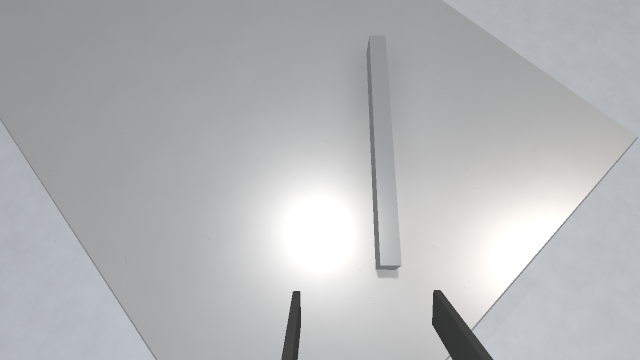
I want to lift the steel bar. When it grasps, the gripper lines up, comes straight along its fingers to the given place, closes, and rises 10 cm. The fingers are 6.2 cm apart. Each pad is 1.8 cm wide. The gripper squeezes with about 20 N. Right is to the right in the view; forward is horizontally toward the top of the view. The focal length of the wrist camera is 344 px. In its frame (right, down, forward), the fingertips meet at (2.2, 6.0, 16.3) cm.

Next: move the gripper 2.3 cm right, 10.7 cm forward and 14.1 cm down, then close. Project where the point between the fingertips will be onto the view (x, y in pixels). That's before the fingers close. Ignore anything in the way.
(367, 194)

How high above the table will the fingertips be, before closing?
1.7 cm

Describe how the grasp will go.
It swings in the fingers, since they grip too far from its center of mass.

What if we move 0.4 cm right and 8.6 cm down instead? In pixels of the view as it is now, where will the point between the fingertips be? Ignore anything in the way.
(357, 311)

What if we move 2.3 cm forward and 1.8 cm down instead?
(360, 262)

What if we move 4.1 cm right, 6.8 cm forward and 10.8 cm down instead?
(395, 224)

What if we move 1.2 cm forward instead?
(366, 280)

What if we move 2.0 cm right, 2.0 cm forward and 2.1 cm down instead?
(396, 269)

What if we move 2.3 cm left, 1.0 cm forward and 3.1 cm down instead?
(318, 289)

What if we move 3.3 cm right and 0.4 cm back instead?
(437, 316)

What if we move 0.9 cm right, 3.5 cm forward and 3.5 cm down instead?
(371, 248)
